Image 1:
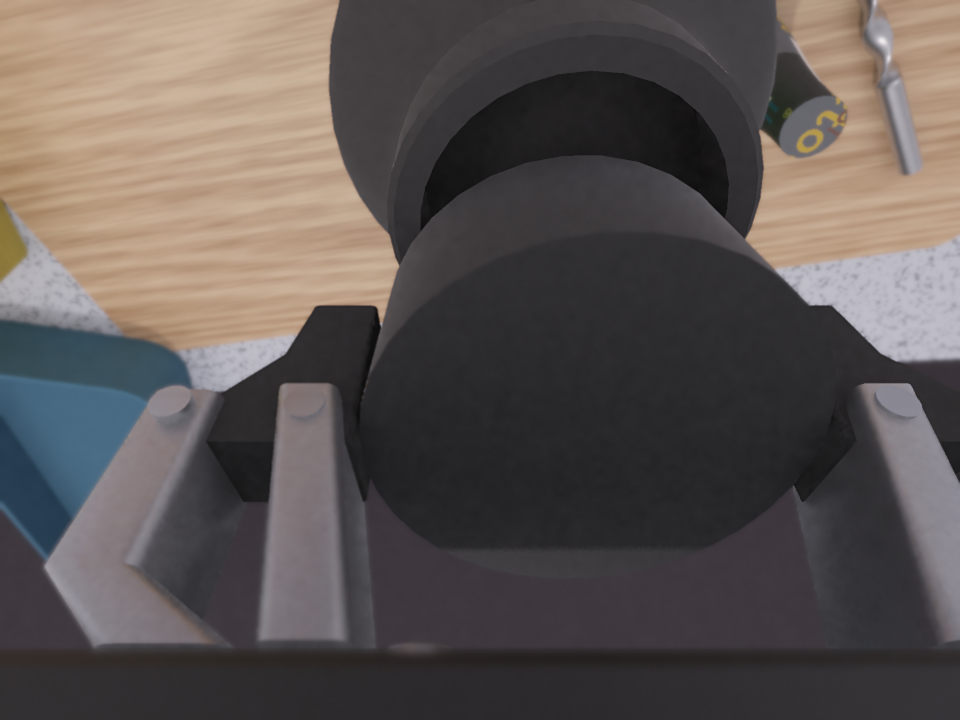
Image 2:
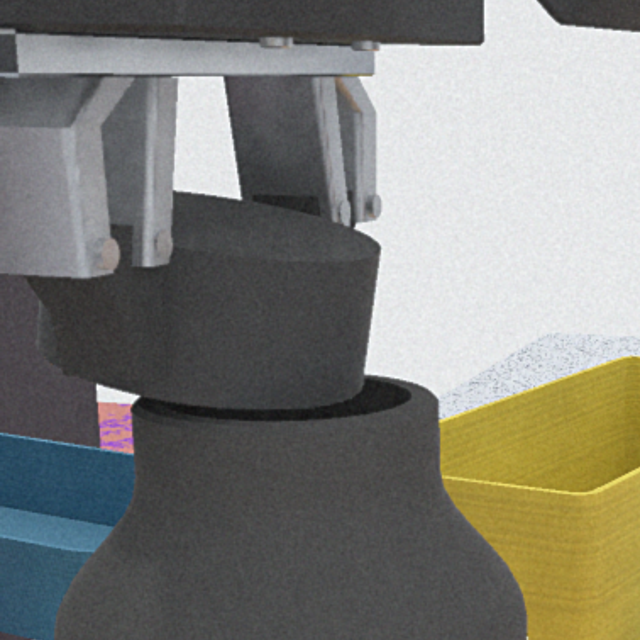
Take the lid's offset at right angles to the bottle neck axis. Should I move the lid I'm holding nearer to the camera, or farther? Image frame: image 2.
I should move it nearer.
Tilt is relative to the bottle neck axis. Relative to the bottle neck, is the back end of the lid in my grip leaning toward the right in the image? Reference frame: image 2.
Yes
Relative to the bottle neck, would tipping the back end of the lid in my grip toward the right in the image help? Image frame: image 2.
No
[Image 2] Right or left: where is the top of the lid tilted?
right
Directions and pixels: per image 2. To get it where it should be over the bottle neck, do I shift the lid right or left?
right
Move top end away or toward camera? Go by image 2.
away
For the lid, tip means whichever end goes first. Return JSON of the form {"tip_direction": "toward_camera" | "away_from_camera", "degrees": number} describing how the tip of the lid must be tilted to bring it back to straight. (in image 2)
{"tip_direction": "toward_camera", "degrees": 5}
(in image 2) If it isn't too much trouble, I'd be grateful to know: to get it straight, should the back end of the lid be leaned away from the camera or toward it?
Away
